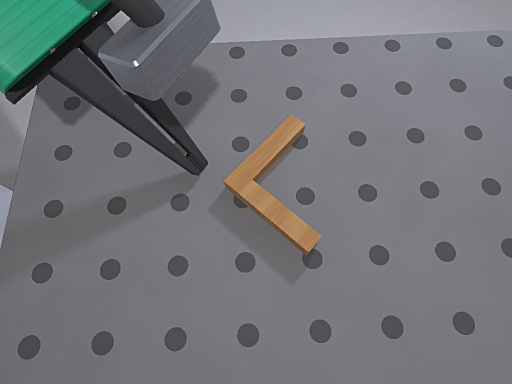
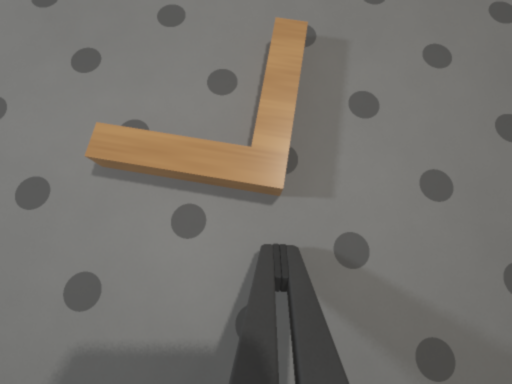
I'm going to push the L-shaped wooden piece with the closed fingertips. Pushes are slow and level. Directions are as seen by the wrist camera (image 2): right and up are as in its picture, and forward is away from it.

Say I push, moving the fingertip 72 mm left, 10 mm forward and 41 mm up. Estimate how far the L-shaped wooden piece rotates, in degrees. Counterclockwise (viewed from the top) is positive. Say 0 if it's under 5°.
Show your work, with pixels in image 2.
The push goes from [278, 250] to [114, 154].
In image 2, it goes mostly left.
The center of mass is at [232, 126].
The push's line passes below the center of mass.
Pushing left, below the center of mass, turns it clockwise.
Answer: -7
